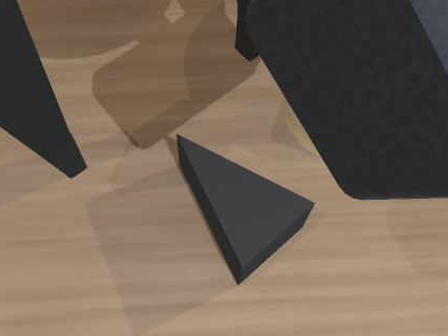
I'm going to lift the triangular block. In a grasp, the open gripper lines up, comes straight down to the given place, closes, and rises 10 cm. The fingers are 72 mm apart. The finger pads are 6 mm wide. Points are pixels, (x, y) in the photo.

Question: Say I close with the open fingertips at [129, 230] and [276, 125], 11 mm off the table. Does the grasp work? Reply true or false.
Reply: true
